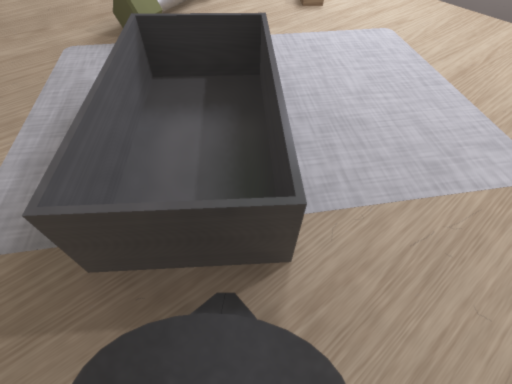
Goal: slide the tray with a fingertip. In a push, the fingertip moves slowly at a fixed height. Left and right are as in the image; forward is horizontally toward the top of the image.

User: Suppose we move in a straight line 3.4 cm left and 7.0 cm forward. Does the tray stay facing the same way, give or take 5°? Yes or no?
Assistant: No

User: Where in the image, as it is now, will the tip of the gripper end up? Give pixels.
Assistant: (177, 189)

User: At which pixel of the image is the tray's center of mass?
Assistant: (197, 124)

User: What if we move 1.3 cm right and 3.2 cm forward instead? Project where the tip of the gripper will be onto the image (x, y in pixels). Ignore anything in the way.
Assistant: (255, 246)

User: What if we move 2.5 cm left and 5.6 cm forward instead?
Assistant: (189, 207)

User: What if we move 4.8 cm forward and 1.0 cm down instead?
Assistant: (232, 229)

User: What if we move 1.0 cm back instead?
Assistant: (224, 331)
